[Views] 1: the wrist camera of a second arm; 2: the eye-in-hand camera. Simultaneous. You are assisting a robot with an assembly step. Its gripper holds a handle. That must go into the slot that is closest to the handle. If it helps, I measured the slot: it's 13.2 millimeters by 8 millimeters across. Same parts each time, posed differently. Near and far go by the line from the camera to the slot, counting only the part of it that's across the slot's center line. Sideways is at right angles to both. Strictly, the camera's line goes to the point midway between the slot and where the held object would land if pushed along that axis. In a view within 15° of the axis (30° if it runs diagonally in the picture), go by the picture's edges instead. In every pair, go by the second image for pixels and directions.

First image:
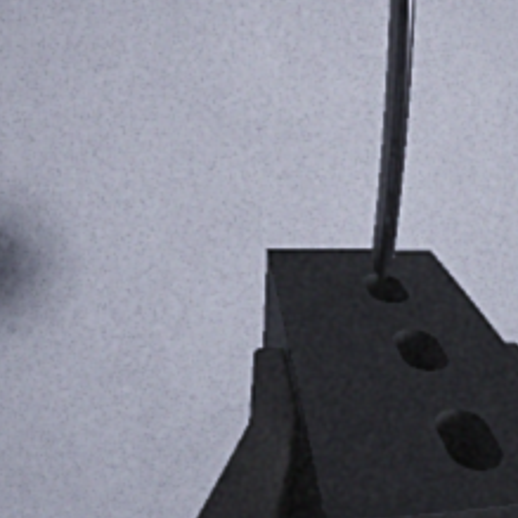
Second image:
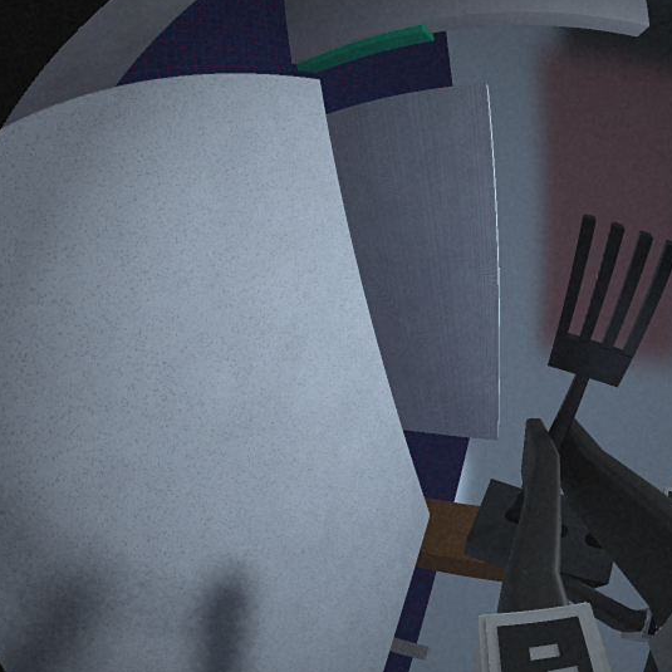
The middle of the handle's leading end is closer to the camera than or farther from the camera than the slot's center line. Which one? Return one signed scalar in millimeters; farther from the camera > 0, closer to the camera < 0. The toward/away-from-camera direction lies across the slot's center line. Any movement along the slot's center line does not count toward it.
-1.3
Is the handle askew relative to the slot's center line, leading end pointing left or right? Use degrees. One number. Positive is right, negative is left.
0
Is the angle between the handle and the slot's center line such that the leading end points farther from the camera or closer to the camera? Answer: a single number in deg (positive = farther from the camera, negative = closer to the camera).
0
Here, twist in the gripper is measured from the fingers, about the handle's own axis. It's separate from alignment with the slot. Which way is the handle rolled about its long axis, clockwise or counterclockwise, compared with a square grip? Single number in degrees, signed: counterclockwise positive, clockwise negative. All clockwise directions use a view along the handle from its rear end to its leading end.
-23

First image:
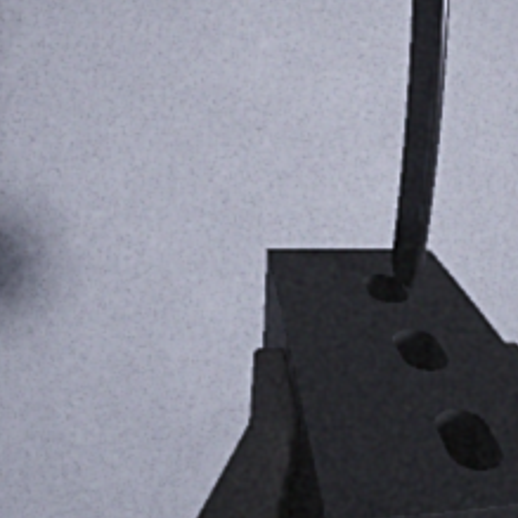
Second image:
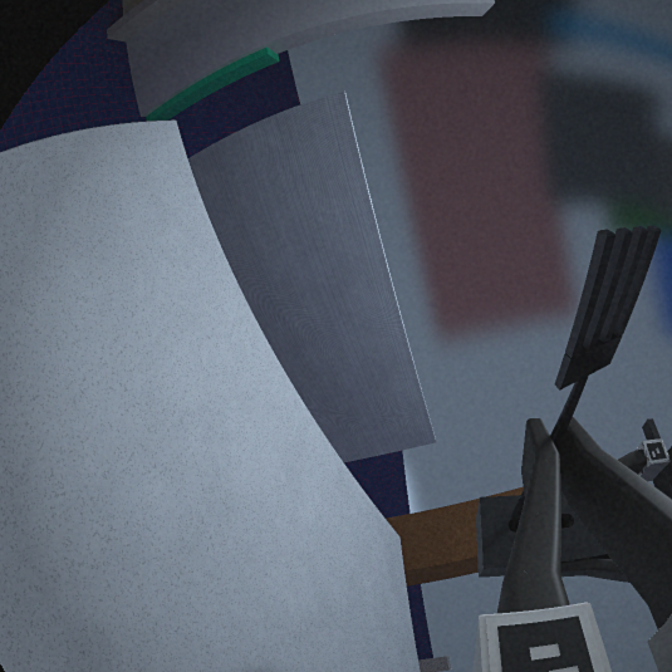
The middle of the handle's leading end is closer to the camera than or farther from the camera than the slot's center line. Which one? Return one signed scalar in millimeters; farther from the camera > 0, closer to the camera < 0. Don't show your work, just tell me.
+2.7
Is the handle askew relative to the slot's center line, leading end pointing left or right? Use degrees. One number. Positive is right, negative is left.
0
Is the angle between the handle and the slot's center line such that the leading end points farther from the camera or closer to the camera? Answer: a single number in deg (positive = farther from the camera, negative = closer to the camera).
0
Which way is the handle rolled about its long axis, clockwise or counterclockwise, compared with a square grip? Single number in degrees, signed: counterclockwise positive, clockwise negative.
+28

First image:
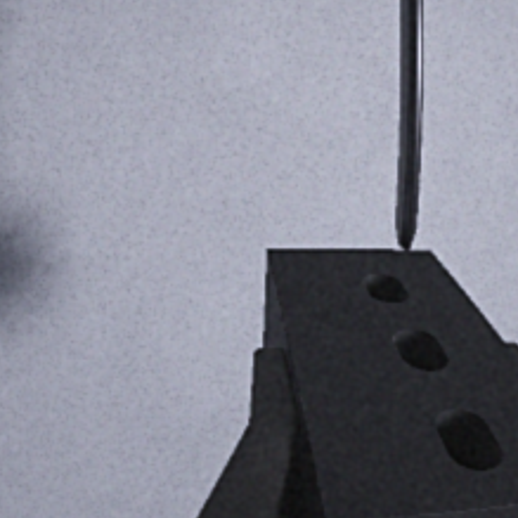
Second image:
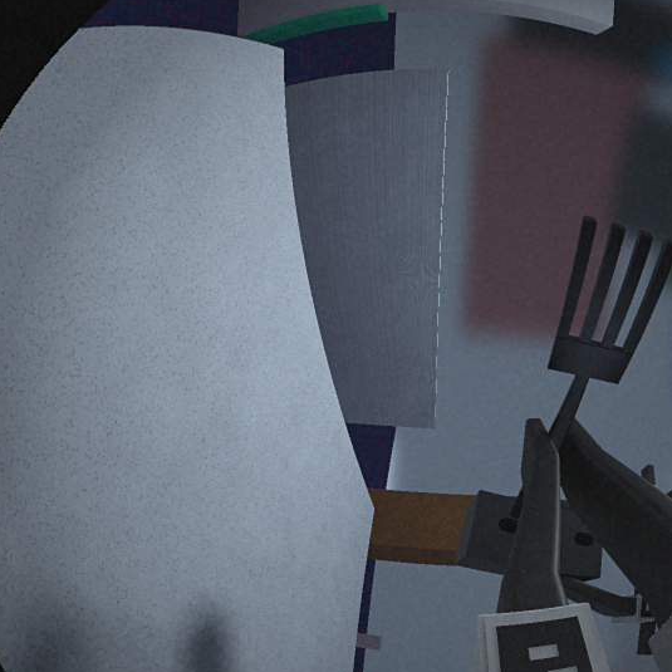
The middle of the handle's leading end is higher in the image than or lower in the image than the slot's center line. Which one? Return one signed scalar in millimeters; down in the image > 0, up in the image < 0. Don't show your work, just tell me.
-2.7
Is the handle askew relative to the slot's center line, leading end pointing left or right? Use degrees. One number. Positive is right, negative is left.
+9
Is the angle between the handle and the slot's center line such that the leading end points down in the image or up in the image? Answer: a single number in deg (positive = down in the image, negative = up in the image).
+2
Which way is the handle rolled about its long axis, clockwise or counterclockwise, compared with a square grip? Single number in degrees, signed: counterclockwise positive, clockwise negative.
-16

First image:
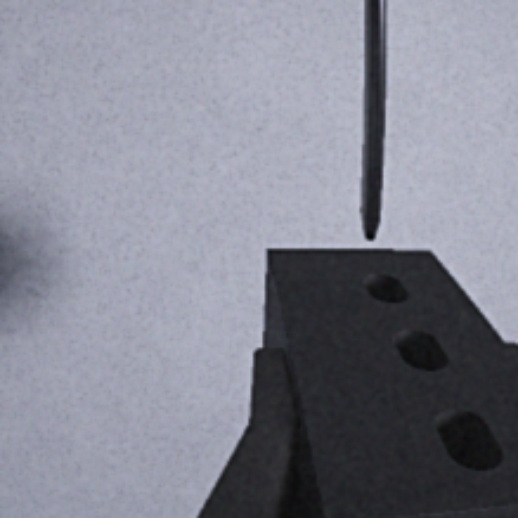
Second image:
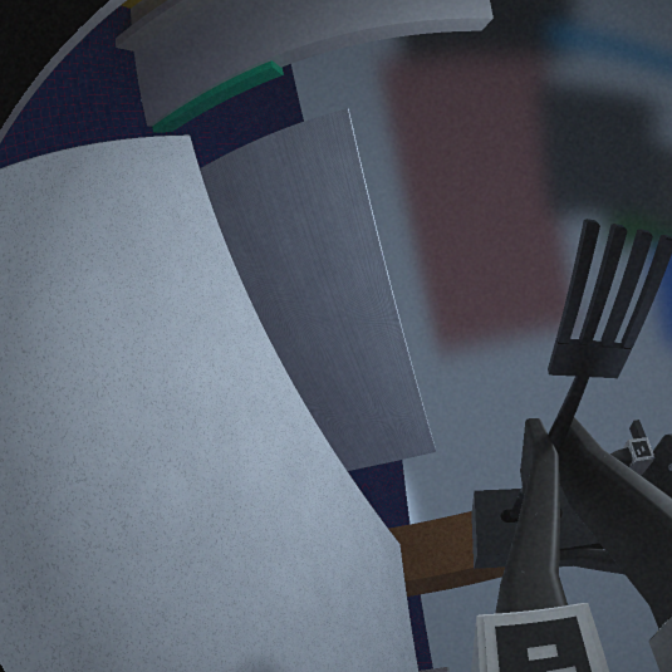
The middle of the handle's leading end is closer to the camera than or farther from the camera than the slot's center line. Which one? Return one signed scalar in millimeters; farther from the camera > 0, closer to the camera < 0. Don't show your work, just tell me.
-4.0
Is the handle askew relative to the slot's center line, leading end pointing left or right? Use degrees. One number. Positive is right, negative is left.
-1
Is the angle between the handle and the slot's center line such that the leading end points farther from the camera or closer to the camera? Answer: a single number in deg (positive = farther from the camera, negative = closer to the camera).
+2
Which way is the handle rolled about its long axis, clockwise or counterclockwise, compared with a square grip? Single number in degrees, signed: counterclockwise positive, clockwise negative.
-4
